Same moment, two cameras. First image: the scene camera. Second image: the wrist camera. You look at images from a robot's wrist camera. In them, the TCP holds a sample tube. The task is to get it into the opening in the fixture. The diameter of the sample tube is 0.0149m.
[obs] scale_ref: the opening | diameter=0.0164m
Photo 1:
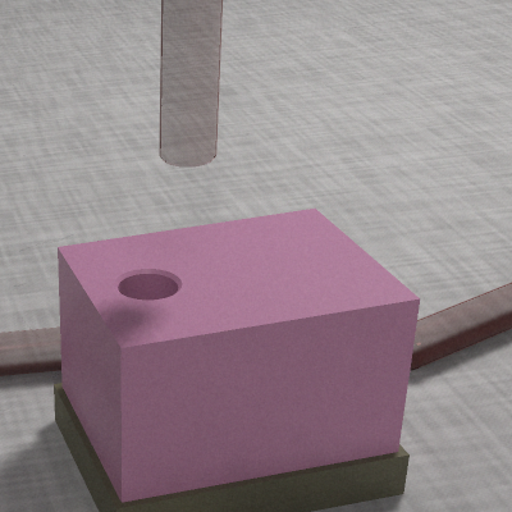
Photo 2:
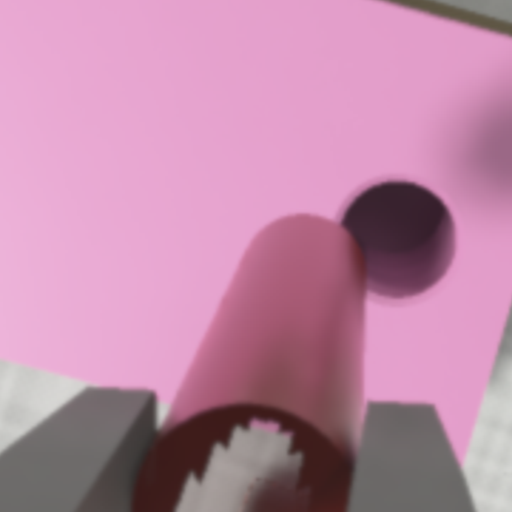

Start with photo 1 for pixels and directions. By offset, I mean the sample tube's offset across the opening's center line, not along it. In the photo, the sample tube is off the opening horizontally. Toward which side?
The right side
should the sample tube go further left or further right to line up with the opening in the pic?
further left
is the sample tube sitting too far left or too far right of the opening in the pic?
too far right
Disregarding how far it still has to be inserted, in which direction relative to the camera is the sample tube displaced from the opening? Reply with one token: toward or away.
away
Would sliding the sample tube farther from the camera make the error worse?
Yes
